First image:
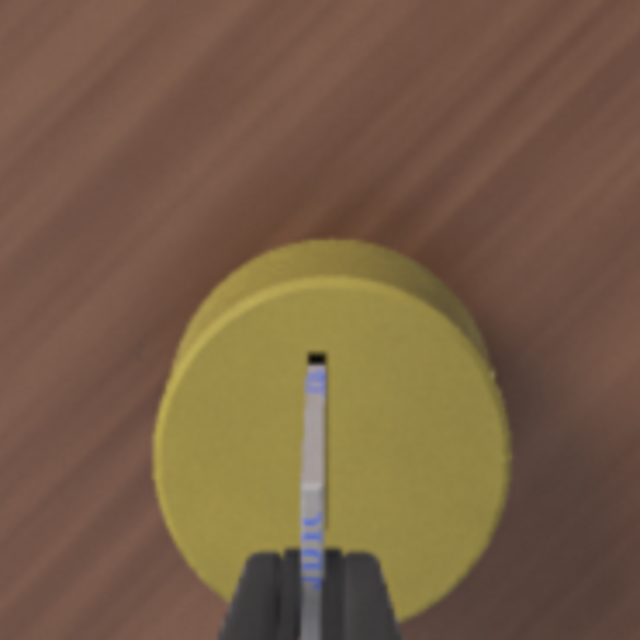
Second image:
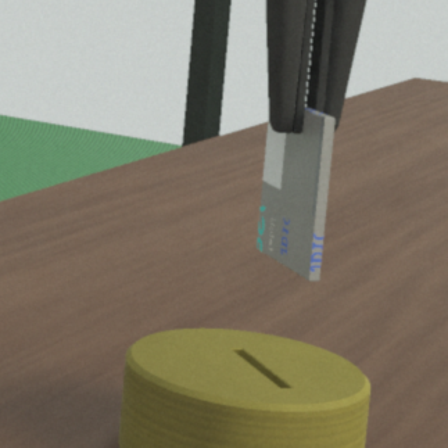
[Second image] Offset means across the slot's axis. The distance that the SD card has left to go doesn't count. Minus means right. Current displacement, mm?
-3.1 mm

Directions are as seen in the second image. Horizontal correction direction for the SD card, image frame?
left

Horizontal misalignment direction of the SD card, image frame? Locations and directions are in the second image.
right

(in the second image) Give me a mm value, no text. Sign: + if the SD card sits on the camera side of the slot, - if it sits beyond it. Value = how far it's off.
6.9

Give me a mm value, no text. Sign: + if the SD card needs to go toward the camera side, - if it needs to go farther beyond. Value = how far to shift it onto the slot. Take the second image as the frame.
-6.9
